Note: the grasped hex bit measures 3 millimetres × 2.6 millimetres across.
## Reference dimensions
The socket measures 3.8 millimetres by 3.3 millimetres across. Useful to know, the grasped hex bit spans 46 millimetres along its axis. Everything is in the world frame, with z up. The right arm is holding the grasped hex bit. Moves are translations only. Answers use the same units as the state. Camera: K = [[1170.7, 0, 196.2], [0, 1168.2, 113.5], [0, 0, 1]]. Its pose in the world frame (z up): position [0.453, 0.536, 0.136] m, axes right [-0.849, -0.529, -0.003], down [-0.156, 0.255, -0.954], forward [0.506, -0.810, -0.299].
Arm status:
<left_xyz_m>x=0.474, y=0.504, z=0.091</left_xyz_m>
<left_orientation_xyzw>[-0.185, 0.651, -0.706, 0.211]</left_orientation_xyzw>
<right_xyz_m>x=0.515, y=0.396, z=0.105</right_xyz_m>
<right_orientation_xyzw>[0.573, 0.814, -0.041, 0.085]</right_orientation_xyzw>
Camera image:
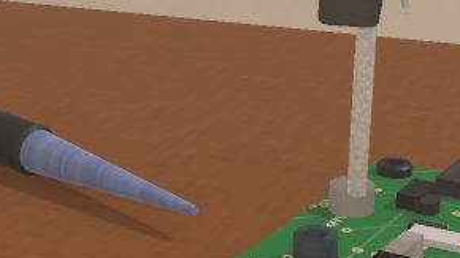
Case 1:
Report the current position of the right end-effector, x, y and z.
x=0.515, y=0.396, z=0.105

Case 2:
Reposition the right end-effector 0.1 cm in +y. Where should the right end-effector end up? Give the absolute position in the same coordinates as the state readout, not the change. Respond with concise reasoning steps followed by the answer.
Now at x=0.515, y=0.396, z=0.105
Move by x=0.000, y=0.001, z=0.000
x: 0.515 + 0.000 = 0.515
y: 0.396 + 0.001 = 0.397
z: 0.105 + 0.000 = 0.105
=> x=0.515, y=0.397, z=0.105
